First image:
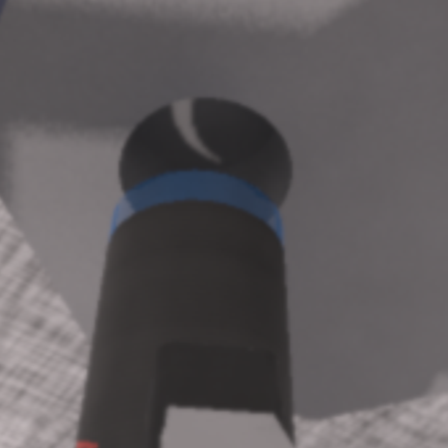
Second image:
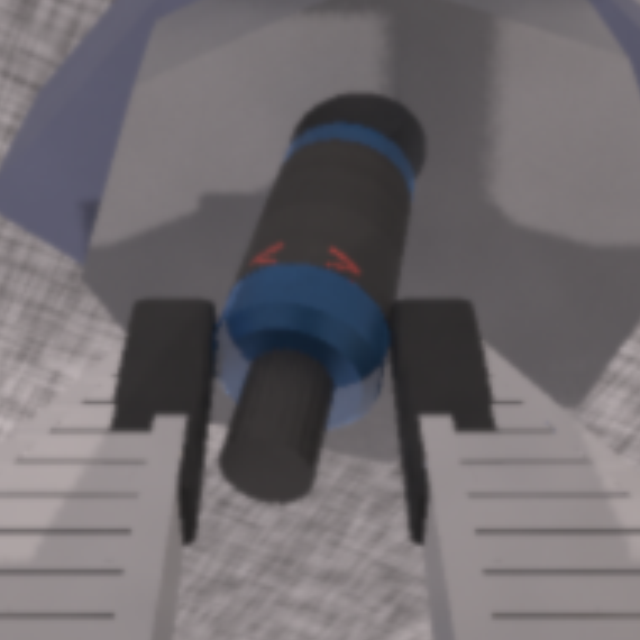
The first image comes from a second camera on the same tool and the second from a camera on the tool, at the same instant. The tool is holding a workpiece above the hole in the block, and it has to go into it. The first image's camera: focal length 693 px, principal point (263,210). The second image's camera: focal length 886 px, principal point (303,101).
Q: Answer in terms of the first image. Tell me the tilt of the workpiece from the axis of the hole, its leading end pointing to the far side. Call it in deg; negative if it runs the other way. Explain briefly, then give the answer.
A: Leading end at (198,218)
10 mm back along its center line: (195,285)
If it were straight, that would be at (197,273)
The difference has a component of 13.3 px to the far side
At about 6.72 px/mm, that's 13.3 / 6.72 = 2.0 mm
Its back end leans asin(2.0 / 10) = 12° that way, so its leading end points to the near side
=> -12

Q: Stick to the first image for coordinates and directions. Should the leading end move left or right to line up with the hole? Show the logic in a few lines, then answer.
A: Leading end at (198,218), hole at (206,175)
Gap along the axis ≈ 7.0 mm
Pushed straight in, it lands at (199,185)
Its miss has a component of 7.4 px left
Scale that way ≈ 7.8 px/mm
Offset = 7.4 / 7.8 = 0.9 mm
=> right

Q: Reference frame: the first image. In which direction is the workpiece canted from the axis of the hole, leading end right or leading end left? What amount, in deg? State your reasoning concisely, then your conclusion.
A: Leading end at (198,218)
10 mm back along its center line: (195,285)
If it were straight, that would be at (197,273)
The difference has a component of 2.6 px left
At about 9.08 px/mm, that's 2.6 / 9.08 = 0.3 mm
Its back end leans asin(0.3 / 10) = 2° that way, so its leading end points right
=> right, 2°

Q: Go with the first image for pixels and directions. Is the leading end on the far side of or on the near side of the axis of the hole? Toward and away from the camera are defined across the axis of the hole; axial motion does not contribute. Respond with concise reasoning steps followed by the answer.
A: The first image: leading end at (198,218), hole at (206,175)
The second image: leading end at (348,173), hole at (357,152)
Let g be the gap along the axis, d the offset away from the first image's camera, and s the offset to the right in the first image
s ≈ -0.9 mm
In the first image it looks 5.2 mm out along the axis: 0.55 g + 0.83 d + 0.01 s = 5.2
In the second image it looks -1.7 mm across the axis (right is positive): -1.0 d + 0.03 s = -1.7
Solving: g = 6.9 mm, d = 1.7 mm
=> far side
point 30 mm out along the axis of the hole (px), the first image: (206,353)
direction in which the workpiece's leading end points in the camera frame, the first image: [-0.02, -0.74, 0.67]
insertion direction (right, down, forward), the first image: [-0.07, -0.60, 0.80]
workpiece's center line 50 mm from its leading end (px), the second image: (274,439)
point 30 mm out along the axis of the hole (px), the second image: (370,278)
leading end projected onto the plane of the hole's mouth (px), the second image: (347,148)

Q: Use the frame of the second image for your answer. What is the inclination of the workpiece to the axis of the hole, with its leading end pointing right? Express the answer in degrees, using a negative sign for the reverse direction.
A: 11

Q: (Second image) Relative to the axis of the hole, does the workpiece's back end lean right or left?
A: left
